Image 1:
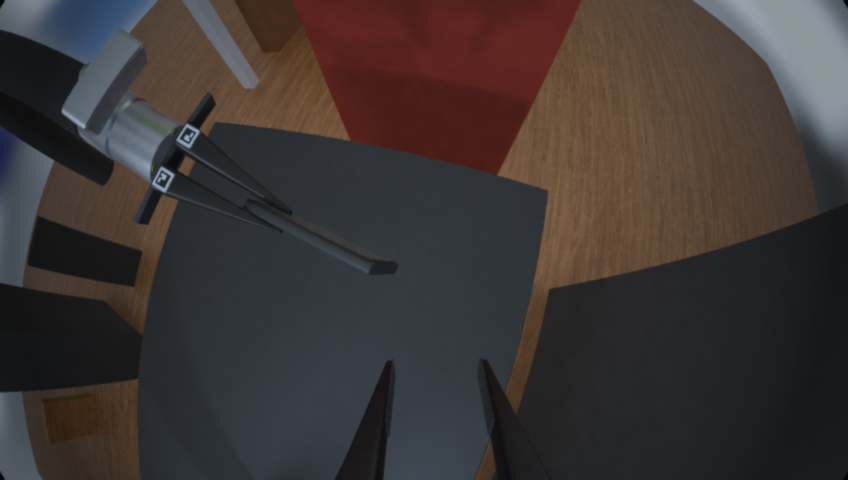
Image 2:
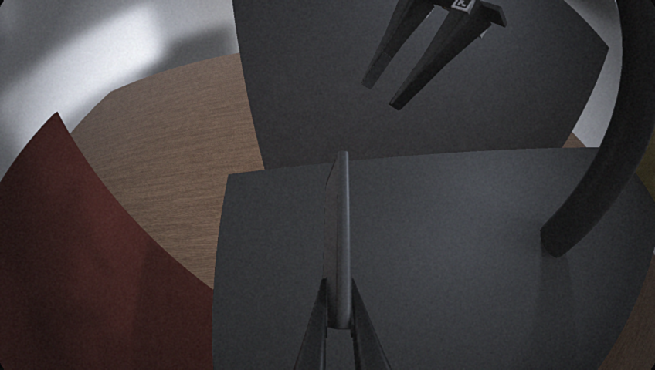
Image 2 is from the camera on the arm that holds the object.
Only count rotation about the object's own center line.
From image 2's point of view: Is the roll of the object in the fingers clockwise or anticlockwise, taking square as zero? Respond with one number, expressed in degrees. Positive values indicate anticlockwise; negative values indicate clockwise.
-12
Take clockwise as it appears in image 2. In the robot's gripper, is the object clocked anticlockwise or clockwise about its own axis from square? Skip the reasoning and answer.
clockwise
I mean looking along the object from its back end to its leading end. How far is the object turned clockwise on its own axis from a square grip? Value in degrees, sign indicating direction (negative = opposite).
12
